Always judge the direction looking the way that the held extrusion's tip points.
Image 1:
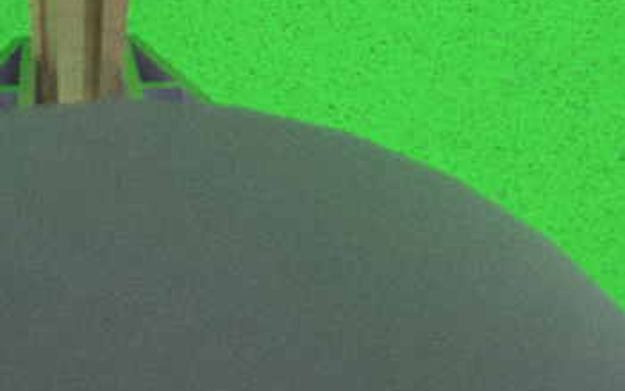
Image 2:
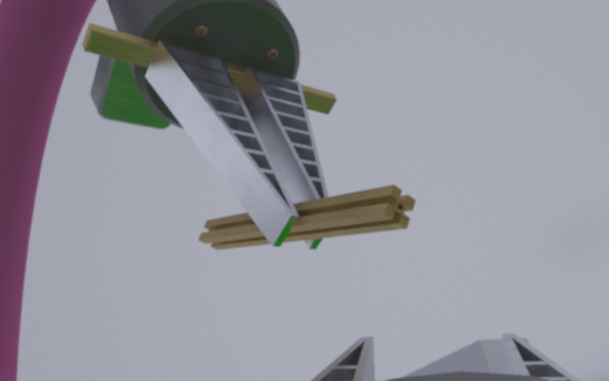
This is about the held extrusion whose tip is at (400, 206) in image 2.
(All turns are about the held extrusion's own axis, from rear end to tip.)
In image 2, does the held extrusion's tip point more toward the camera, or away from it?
Toward
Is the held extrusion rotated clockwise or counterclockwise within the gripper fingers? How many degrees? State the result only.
Counterclockwise, 22°
